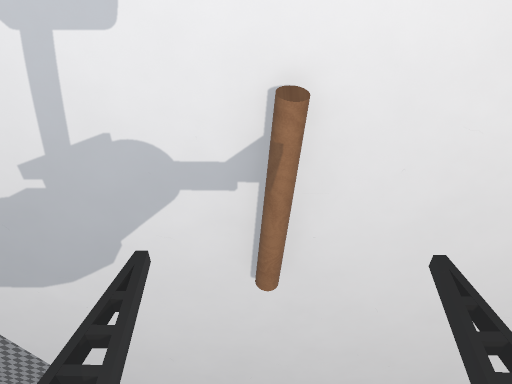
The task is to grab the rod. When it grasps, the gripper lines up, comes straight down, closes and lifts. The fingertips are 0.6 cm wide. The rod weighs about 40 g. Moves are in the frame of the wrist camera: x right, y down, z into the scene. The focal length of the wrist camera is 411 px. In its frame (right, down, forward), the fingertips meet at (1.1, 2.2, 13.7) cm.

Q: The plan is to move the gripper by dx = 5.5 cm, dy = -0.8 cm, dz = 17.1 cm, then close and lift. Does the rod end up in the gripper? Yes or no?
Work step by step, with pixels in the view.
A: Open fingertips: (281, 209) and (407, 211)
Their height above the table: 1.5 cm
Way in: a finger hits the rod at (278, 212).
Answer: No

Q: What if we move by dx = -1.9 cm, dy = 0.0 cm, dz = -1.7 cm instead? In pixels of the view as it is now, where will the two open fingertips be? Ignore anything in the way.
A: (70, 265) and (390, 270)

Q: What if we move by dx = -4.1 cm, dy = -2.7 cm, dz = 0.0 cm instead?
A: (26, 176) and (307, 180)

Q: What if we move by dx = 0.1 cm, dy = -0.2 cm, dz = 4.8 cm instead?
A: (179, 235) and (387, 238)

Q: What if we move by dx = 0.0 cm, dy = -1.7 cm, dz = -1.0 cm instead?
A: (140, 205) and (445, 209)

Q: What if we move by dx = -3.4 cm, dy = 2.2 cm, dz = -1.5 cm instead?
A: (22, 339) and (336, 344)

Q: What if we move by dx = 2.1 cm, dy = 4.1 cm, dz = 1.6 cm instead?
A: (217, 358) and (470, 362)

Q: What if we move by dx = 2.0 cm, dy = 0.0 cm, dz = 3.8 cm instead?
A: (219, 242) and (439, 245)

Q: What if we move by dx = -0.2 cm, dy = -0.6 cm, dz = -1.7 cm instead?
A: (127, 243) and (449, 248)
